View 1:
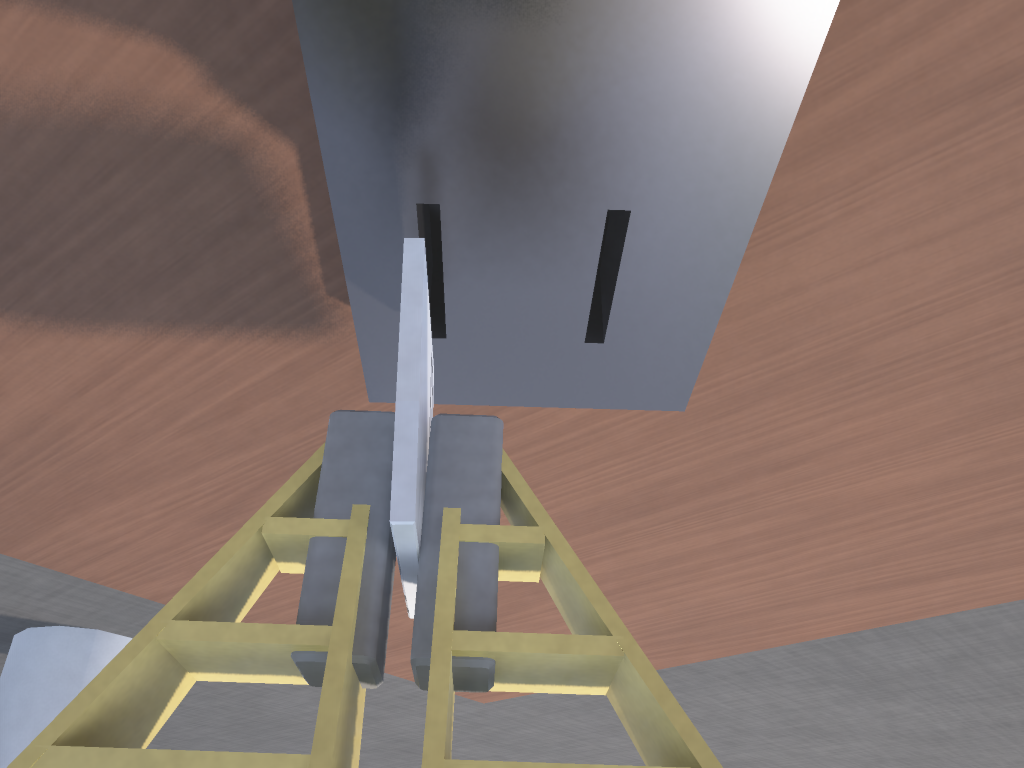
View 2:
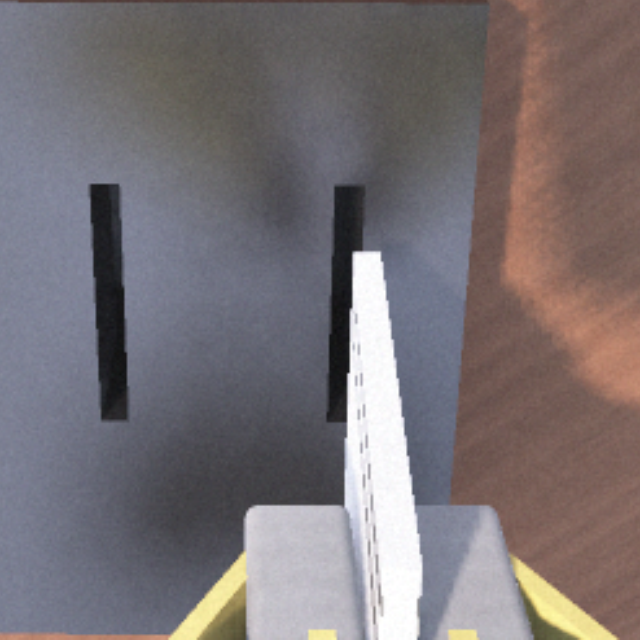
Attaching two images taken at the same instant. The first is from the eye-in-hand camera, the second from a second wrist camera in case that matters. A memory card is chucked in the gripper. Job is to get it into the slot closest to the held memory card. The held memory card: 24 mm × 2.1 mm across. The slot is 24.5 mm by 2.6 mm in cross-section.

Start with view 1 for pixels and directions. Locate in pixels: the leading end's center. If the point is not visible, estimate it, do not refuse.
x=420, y=309

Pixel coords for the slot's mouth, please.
x=432, y=277

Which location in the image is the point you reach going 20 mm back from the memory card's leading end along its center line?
x=415, y=464

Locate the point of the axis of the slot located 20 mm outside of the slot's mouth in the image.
x=421, y=419

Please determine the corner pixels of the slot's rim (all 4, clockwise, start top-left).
x=416, y=203, x=439, y=204, x=446, y=338, x=426, y=338

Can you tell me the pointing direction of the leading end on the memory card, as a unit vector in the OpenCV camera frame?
[-0.03, -0.84, 0.55]

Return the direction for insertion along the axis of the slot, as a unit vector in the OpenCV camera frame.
[0.02, -0.83, 0.55]

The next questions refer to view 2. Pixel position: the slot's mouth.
x=345, y=308

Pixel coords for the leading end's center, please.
x=361, y=377

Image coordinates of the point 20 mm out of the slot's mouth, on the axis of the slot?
x=368, y=470

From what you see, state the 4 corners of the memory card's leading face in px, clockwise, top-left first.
x=353, y=251, x=380, y=251, x=368, y=492, x=344, y=491

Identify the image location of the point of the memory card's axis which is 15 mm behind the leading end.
x=372, y=511

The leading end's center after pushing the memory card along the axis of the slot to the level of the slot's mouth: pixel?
x=354, y=329

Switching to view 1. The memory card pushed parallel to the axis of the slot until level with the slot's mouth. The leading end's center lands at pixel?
x=424, y=265

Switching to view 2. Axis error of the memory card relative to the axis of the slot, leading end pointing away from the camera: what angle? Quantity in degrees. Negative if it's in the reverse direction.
1

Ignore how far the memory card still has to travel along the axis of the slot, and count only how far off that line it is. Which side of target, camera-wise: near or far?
Far.

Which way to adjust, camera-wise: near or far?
Near.

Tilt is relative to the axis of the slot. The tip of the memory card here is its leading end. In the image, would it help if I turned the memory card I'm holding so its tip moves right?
No

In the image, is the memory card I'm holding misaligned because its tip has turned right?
Yes

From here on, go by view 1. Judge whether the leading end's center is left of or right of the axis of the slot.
Left

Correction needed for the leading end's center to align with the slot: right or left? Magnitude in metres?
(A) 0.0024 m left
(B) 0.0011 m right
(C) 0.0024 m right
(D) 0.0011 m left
B
